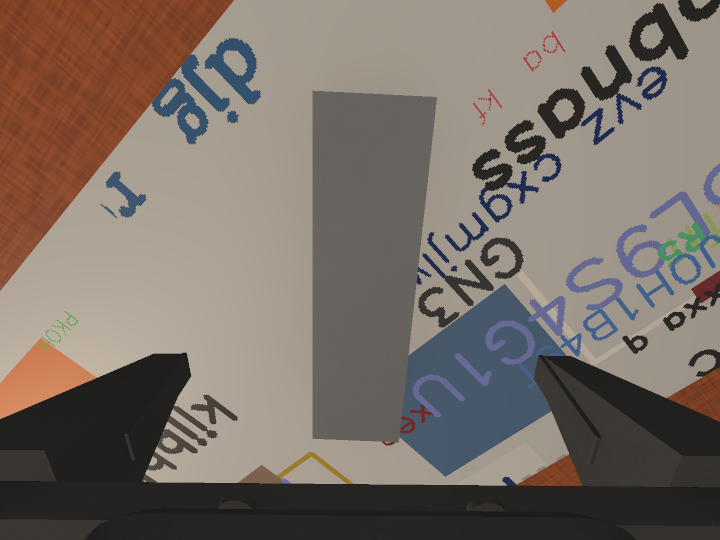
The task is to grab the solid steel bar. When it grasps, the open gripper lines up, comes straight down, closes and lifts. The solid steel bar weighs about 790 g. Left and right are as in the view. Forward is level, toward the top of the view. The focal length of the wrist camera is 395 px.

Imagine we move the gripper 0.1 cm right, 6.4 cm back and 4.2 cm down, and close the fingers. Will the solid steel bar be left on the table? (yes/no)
yes

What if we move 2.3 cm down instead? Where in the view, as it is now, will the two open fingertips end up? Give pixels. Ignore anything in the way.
[218, 321] and [506, 322]

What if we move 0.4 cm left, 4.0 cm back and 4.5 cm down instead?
[240, 380] and [463, 381]

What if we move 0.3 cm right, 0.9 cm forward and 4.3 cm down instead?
[243, 268] and [499, 270]

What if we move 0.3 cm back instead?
[191, 374] and [533, 376]

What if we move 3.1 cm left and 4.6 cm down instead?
[157, 289] and [401, 290]
